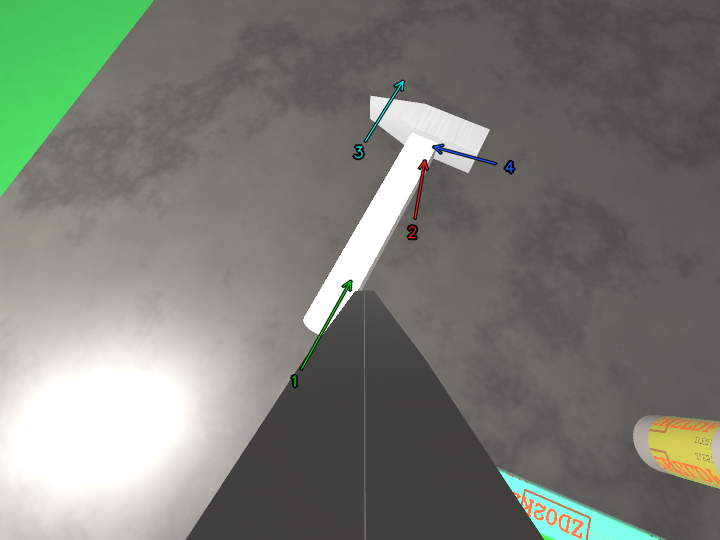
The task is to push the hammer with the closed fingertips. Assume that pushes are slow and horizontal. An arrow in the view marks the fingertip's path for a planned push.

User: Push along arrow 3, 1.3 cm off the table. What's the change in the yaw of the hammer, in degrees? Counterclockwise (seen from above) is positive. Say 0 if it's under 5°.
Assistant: -34
